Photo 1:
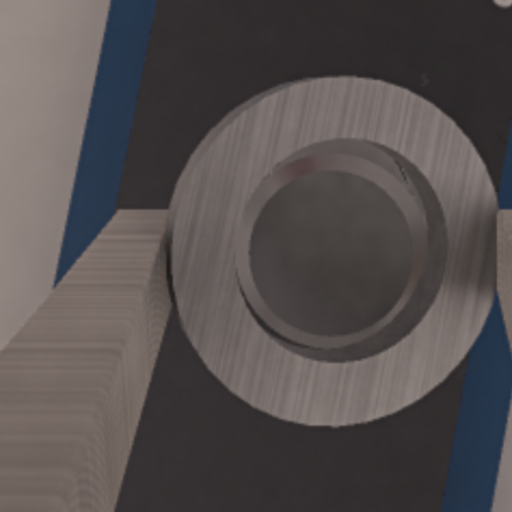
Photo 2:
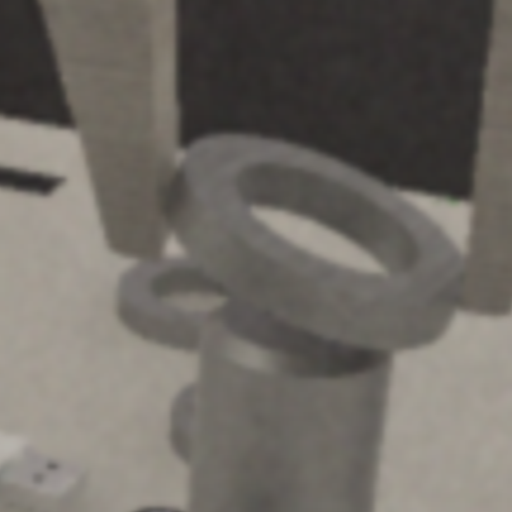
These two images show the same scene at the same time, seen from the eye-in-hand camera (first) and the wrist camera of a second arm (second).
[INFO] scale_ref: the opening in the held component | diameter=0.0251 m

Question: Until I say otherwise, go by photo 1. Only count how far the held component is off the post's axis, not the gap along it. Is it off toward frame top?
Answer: Yes
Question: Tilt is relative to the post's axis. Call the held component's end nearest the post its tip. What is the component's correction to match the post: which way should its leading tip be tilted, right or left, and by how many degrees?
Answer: Right, 18 degrees
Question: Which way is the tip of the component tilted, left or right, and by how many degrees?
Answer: Left, 18 degrees
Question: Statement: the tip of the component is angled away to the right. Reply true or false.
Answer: false
